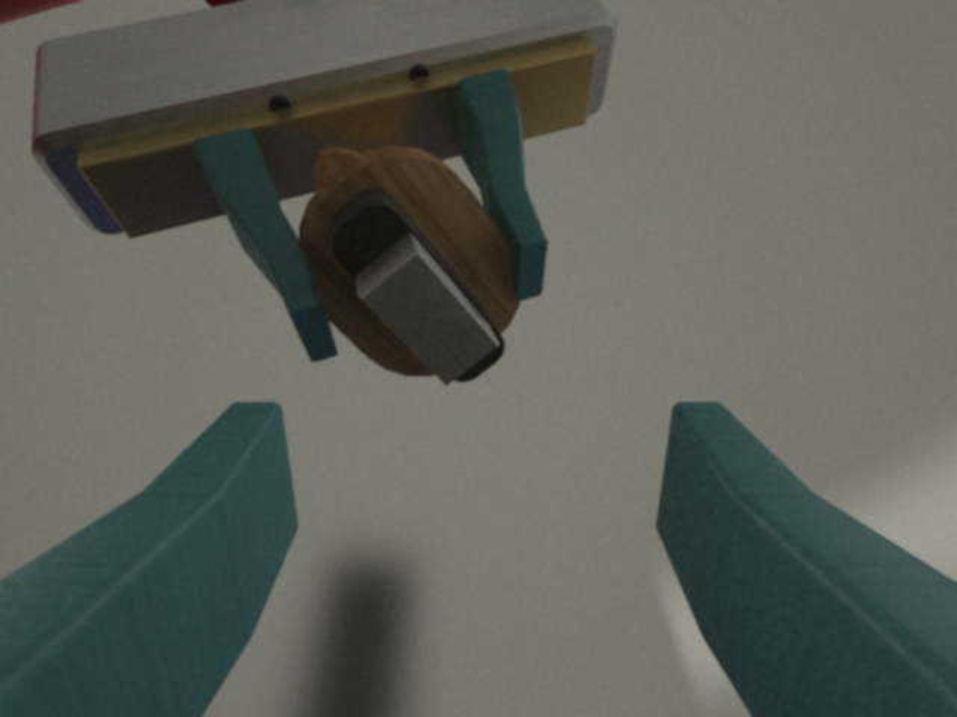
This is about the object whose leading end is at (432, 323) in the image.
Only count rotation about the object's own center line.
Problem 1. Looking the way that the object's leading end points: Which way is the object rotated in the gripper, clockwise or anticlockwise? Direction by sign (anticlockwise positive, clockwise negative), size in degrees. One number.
-26
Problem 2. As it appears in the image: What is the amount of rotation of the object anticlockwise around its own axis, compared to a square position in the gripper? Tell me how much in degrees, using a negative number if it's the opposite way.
26
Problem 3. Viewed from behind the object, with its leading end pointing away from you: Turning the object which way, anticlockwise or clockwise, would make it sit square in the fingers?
anticlockwise
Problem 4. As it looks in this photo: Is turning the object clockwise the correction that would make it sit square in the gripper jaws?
yes
